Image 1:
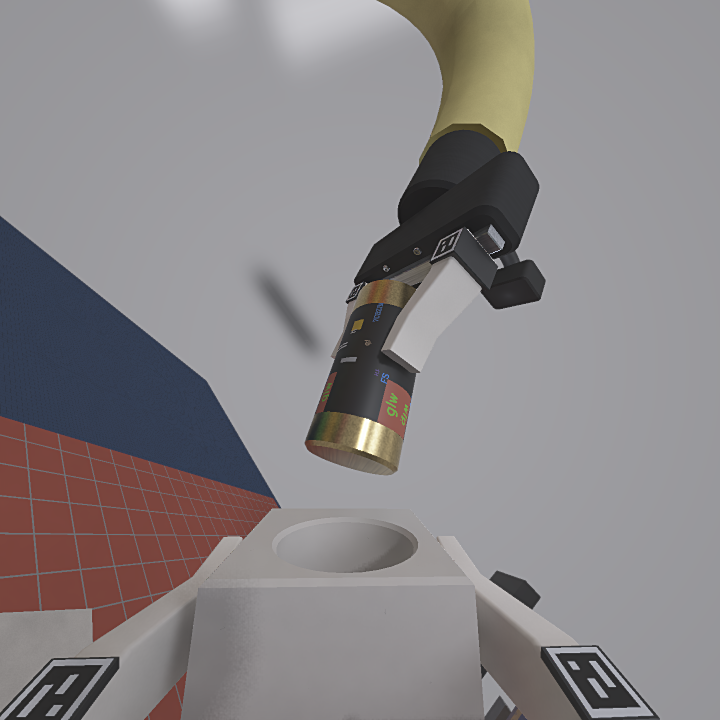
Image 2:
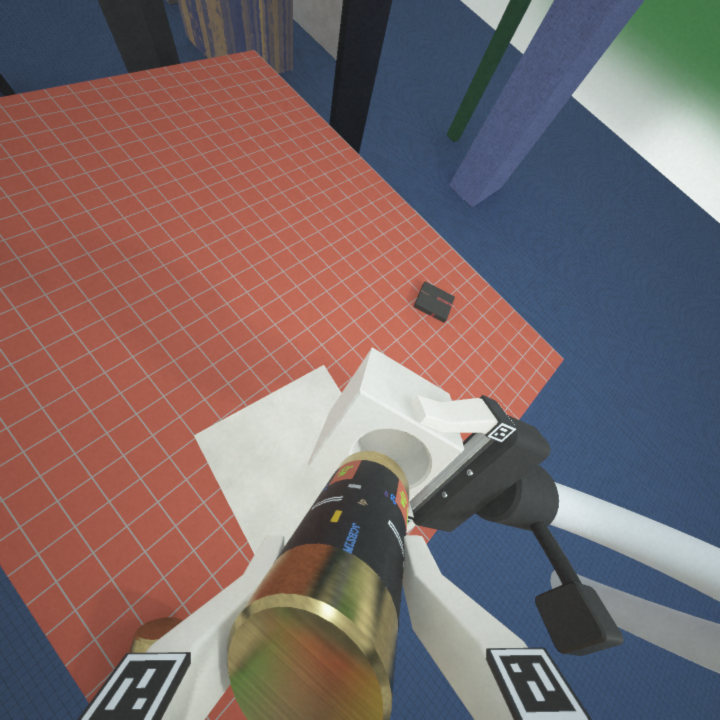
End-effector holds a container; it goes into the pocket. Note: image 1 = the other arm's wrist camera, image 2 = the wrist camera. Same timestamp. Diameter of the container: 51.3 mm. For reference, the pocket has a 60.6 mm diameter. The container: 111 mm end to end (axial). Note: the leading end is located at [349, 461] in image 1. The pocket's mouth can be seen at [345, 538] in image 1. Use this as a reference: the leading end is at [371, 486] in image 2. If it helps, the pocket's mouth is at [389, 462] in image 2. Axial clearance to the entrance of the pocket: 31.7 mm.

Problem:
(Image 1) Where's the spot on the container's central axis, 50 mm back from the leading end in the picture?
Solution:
[371, 379]
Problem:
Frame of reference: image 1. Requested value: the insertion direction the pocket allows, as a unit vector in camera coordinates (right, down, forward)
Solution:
[-0.01, 0.97, -0.25]
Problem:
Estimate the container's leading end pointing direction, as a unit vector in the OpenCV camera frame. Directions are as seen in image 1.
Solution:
[-0.26, 0.84, -0.48]
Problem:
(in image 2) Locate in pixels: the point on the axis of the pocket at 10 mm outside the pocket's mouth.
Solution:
[388, 471]
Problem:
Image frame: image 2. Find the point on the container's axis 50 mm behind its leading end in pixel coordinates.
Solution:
[353, 538]
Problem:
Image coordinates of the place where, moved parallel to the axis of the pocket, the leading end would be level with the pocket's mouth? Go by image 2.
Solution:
[375, 453]
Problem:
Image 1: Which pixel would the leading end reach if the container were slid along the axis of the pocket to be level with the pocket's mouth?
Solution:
[347, 528]
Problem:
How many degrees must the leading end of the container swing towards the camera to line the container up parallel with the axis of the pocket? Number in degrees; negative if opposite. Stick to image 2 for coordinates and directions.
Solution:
20
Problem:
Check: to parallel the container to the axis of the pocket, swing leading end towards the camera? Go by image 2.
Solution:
yes
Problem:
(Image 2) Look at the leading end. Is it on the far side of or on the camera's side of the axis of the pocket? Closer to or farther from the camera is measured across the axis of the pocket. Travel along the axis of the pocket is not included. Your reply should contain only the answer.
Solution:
camera's side
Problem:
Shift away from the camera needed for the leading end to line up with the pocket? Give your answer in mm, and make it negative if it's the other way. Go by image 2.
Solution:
7.0
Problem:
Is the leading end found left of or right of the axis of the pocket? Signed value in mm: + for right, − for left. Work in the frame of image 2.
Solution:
-11.3
